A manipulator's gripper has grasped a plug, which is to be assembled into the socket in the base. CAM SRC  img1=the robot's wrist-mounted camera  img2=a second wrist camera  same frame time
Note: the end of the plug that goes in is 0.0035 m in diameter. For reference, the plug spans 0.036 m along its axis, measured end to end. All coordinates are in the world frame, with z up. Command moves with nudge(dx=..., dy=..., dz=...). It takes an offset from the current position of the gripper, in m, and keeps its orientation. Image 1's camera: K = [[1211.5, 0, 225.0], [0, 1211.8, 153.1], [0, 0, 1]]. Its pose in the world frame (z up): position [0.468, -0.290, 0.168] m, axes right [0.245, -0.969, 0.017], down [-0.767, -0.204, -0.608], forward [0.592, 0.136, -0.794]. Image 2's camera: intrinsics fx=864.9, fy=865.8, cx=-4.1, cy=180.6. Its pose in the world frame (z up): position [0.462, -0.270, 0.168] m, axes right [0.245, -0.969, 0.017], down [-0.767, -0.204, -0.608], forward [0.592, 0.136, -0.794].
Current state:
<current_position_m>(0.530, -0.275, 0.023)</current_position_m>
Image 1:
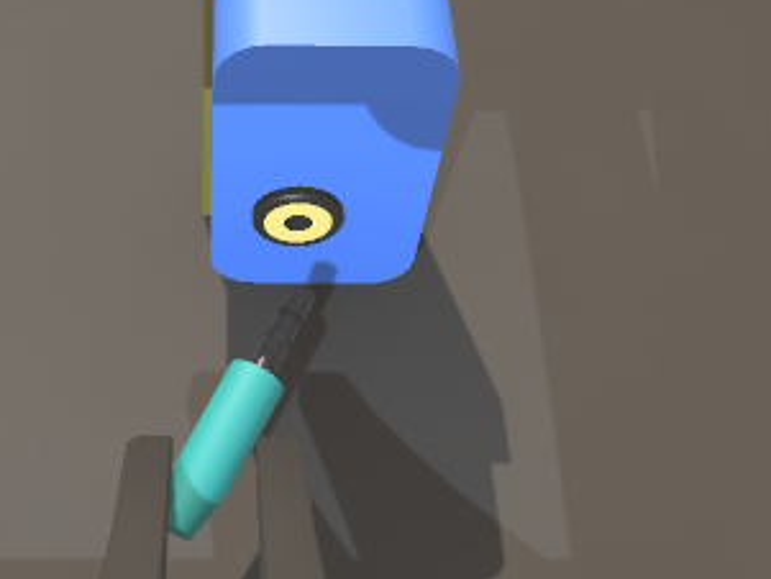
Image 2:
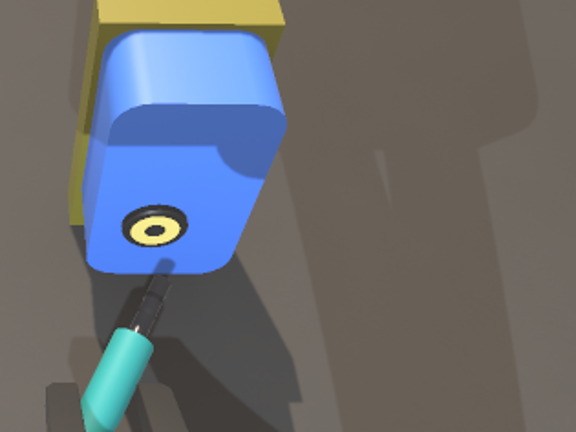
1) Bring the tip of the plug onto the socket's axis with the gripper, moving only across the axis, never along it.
nudge(dx=0.000, dy=0.001, dz=0.001)
